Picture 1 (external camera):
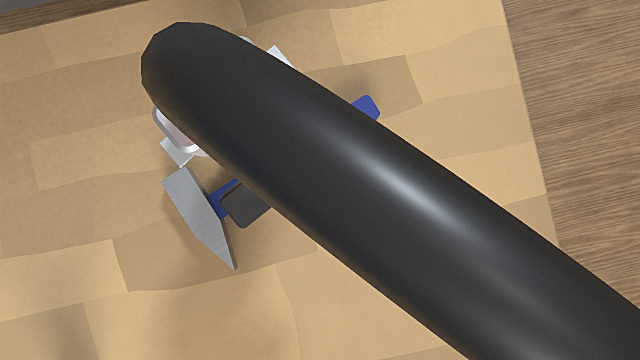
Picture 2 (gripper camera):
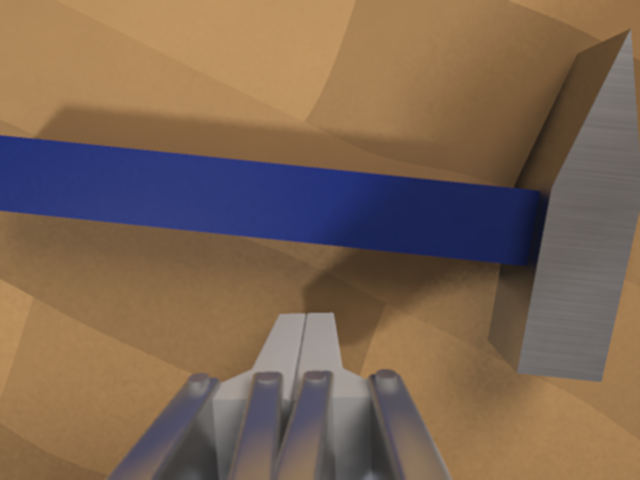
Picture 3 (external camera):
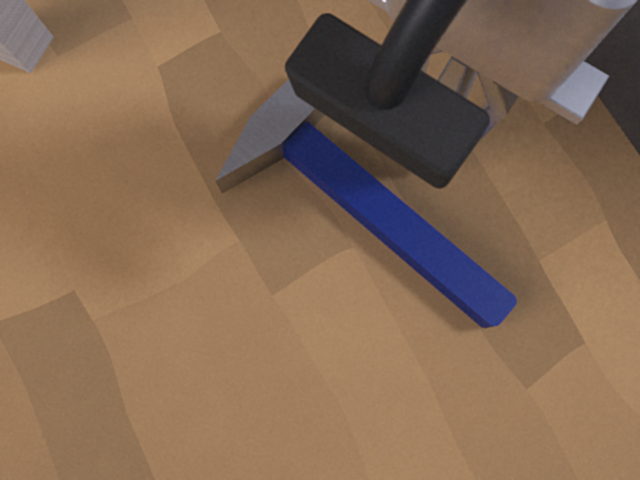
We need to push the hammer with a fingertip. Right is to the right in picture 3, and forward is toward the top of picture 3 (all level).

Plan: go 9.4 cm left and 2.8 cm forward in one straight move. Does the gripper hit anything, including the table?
Yes
